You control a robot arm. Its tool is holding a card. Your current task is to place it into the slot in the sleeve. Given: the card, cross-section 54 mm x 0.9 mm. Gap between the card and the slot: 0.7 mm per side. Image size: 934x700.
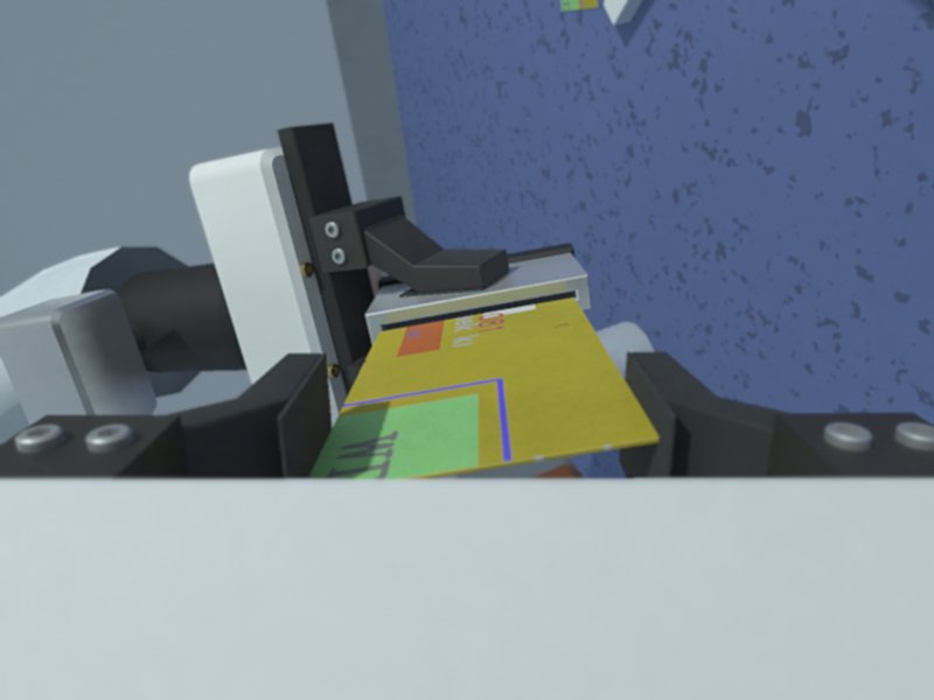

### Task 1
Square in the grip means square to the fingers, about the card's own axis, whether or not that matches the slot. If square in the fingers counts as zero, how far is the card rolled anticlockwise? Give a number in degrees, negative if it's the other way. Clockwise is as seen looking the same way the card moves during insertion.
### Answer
10
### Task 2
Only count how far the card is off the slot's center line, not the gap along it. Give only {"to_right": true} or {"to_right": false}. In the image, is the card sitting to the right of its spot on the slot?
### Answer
{"to_right": false}
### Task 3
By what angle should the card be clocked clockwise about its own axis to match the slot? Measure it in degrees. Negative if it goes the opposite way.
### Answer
0
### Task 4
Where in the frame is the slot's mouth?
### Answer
[478, 312]
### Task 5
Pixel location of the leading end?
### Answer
[476, 316]
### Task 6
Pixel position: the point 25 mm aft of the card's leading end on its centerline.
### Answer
[476, 344]
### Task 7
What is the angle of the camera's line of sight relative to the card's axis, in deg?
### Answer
15
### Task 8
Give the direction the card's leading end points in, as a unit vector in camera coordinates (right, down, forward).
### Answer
[0.01, -0.31, 0.95]
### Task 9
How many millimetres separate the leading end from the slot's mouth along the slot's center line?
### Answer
Can't tell exactly when looking along the axis: roughly 2 to 21 mm. A side view would settle it.
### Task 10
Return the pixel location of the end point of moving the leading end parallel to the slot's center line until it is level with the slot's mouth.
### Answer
[476, 311]
